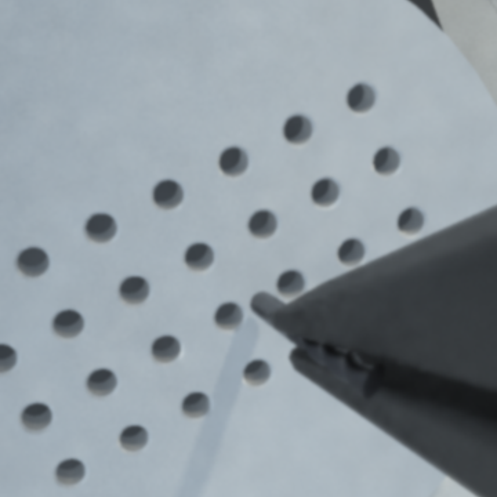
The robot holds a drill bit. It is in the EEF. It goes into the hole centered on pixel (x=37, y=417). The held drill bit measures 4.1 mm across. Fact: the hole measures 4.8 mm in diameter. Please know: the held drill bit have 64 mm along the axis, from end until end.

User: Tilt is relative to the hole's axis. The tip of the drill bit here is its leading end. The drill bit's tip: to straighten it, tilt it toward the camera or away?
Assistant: Toward, by 11.7°.

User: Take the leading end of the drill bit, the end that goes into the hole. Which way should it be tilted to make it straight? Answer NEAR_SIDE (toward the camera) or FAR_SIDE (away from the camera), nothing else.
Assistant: NEAR_SIDE

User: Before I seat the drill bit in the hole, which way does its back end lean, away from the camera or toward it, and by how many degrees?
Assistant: Toward the camera, by 11.7 degrees.

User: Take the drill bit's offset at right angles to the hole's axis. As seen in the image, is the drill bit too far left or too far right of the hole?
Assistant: Too far right

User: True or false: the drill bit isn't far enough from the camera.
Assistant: True

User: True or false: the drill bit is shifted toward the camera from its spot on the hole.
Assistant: True

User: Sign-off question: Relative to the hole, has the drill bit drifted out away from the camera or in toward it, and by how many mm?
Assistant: In toward the camera, 4.9 mm
